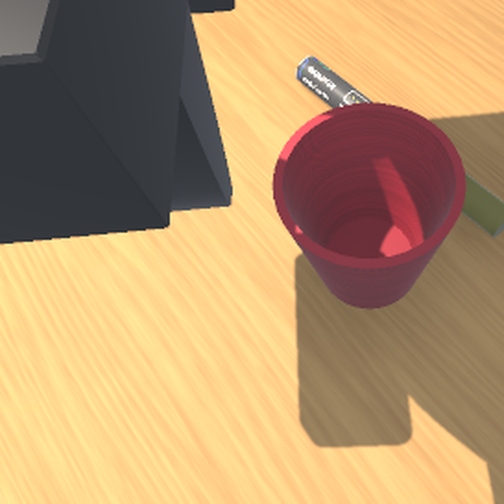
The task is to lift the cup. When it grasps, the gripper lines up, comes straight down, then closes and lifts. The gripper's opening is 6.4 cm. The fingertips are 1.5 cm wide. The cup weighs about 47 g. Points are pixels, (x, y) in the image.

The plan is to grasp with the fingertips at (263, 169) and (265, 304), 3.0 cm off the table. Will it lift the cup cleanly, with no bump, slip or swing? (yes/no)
no
